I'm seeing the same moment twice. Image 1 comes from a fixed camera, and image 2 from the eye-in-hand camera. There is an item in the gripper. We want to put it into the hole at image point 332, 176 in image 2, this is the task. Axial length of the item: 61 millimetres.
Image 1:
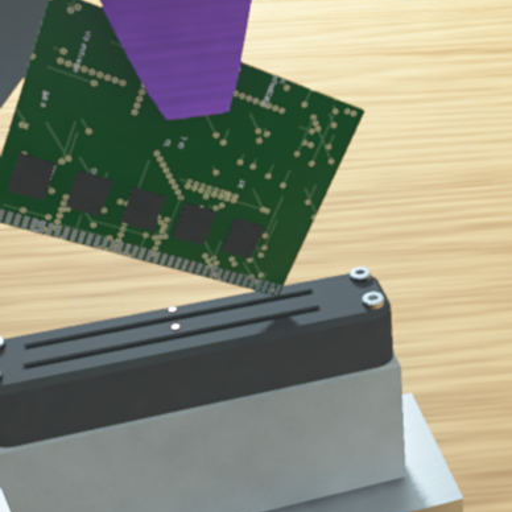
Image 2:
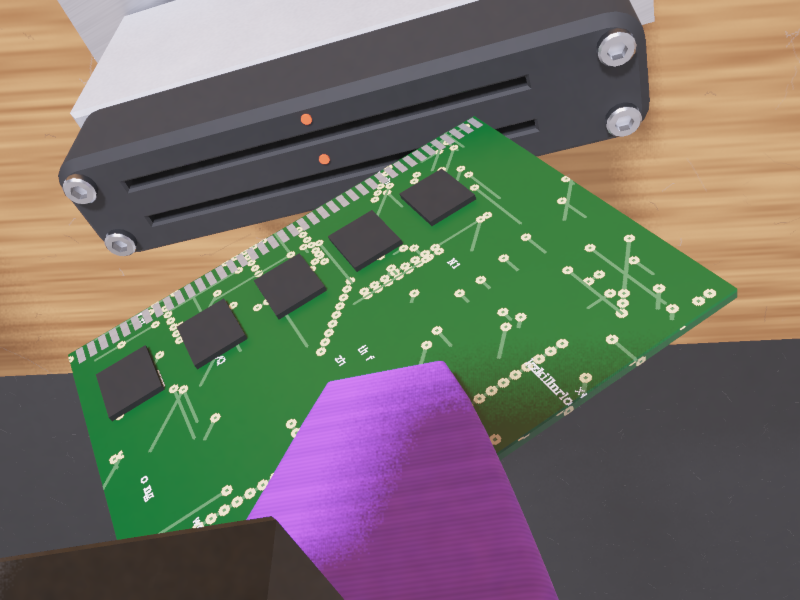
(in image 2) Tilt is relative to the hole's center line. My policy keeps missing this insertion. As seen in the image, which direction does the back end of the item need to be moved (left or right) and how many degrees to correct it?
Left, 26 degrees
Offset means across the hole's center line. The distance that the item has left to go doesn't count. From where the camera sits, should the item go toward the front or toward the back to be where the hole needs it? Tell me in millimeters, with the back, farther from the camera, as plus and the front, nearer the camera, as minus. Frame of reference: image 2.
+4 mm
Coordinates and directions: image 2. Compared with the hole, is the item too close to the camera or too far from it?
Too close
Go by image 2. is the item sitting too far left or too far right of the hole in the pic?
too far left
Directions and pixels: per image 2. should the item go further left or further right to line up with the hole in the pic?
further right
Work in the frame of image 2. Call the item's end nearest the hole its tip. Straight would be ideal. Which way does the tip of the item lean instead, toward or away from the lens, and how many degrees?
Away from the lens, 15°
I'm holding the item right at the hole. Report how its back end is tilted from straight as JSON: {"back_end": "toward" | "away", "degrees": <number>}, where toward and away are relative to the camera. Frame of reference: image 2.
{"back_end": "toward", "degrees": 15}
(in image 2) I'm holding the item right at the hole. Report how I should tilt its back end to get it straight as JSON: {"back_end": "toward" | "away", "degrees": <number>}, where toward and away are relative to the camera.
{"back_end": "away", "degrees": 15}
